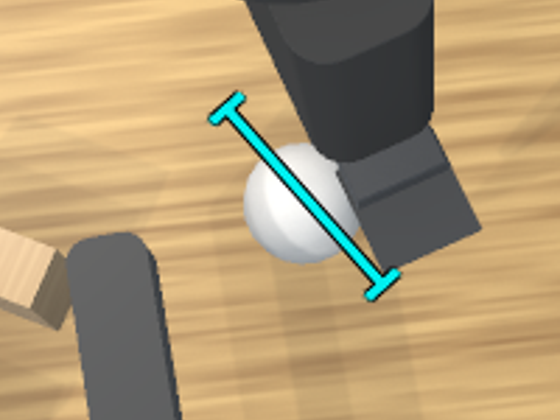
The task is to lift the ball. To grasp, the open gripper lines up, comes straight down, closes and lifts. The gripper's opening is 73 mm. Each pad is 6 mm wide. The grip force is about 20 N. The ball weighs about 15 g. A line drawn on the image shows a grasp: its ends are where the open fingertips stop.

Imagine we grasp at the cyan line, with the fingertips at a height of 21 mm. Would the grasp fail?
No
